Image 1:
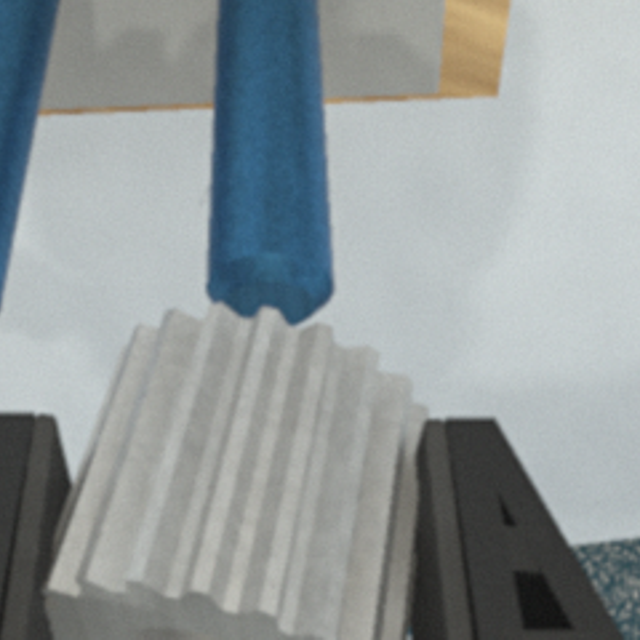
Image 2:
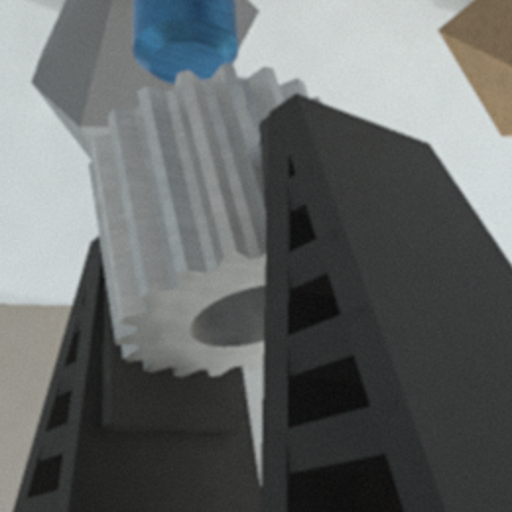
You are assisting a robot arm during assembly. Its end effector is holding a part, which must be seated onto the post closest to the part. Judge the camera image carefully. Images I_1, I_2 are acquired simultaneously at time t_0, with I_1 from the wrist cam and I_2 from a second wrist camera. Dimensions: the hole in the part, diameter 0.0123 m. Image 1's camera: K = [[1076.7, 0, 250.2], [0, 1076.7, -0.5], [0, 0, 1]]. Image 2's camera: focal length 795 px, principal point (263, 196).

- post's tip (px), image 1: (270, 306)
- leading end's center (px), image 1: (271, 399)
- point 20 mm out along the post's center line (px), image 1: (272, 539)
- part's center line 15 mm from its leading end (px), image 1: (227, 589)
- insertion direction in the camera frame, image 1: [0.01, -0.69, 0.72]
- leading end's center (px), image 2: (210, 150)
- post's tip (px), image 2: (186, 64)
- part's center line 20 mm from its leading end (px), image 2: (254, 315)
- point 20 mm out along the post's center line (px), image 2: (192, 230)
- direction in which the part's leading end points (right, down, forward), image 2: [-0.24, -0.81, 0.54]
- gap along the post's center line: 1.01 cm
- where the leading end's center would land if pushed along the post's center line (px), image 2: (207, 71)
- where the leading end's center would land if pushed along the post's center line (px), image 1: (270, 290)

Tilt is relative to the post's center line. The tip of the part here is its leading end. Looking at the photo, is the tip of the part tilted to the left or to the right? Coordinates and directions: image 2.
To the left.

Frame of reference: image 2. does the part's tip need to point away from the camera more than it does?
no

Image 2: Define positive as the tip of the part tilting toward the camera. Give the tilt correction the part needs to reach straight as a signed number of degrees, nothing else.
9

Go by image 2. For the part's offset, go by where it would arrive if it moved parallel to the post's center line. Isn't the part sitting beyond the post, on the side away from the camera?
Yes

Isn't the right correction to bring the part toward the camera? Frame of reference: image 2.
Yes
